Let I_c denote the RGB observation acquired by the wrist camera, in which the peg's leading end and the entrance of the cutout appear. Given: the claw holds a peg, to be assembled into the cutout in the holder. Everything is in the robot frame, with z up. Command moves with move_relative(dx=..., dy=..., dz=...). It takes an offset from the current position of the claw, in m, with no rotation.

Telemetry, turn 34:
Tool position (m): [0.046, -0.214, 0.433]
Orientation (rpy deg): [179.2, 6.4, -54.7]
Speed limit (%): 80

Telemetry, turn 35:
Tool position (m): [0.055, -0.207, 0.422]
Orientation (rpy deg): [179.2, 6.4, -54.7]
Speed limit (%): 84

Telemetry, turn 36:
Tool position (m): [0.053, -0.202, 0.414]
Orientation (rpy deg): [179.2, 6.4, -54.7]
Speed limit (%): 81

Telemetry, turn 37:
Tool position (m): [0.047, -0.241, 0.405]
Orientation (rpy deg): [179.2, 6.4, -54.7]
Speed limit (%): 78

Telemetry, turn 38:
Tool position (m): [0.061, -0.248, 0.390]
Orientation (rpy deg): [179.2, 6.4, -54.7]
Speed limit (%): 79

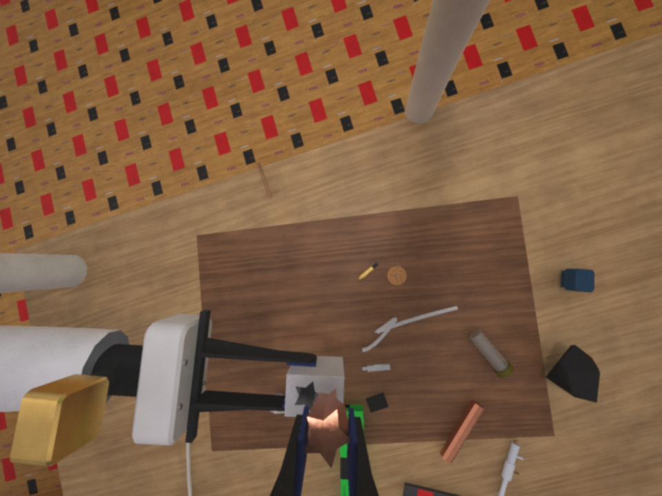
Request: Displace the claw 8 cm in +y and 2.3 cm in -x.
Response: move_relative(dx=-0.023, dy=0.080, dz=0.000)
